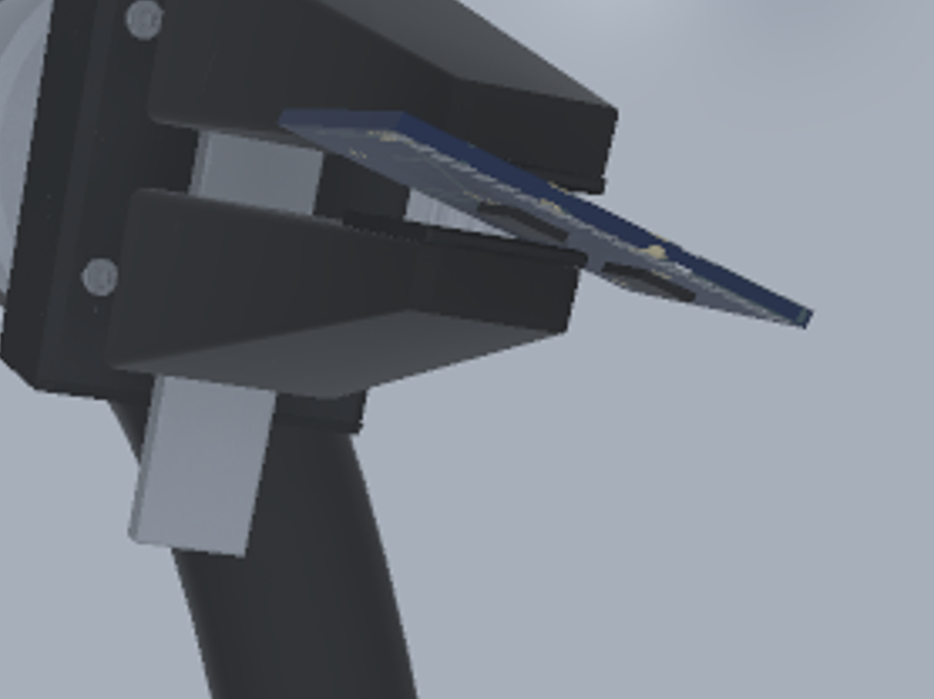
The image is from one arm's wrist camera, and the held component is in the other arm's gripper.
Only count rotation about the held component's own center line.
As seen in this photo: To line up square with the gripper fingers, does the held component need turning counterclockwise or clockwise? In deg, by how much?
counterclockwise, 14.0°

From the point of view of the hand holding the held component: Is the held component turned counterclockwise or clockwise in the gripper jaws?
counterclockwise
